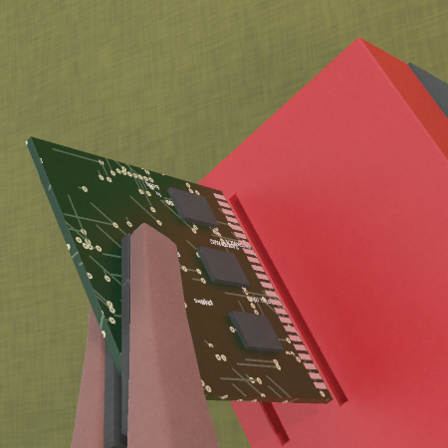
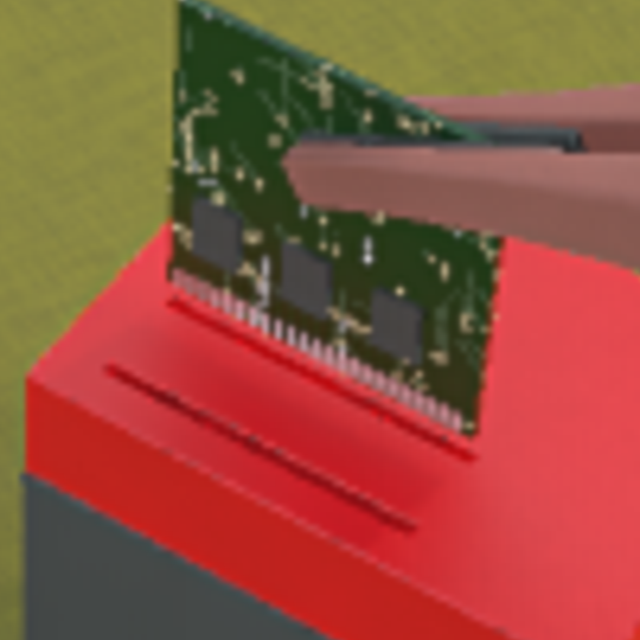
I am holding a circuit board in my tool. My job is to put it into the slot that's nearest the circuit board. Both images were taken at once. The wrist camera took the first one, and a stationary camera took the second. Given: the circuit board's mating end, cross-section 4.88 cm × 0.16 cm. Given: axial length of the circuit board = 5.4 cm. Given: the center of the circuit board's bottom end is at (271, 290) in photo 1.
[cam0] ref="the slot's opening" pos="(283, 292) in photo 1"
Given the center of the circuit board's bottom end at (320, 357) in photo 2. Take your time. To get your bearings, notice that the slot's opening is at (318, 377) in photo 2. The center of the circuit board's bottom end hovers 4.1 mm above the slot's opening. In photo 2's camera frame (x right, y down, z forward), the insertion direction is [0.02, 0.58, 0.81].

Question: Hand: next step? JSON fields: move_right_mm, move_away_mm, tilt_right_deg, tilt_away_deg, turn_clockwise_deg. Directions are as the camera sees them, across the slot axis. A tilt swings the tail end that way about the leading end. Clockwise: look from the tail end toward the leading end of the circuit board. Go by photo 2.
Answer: {"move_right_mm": 0.0, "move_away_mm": 0.0, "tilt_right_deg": 0, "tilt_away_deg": 0, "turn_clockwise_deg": 0}
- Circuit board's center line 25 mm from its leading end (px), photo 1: (190, 275)
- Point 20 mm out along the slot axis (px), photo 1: (221, 281)
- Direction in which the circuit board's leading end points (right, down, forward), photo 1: [0.69, 0.18, 0.70]
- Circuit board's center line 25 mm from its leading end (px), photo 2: (331, 230)
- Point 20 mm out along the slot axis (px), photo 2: (327, 278)
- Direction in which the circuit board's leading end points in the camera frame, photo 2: [0.02, 0.58, 0.81]
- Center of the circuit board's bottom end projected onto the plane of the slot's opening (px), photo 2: (318, 377)
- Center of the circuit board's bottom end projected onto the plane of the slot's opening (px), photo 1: (282, 292)
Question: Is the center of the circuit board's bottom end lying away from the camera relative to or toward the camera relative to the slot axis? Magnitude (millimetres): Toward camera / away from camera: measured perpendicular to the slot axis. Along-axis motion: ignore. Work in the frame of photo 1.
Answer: 0.0 mm
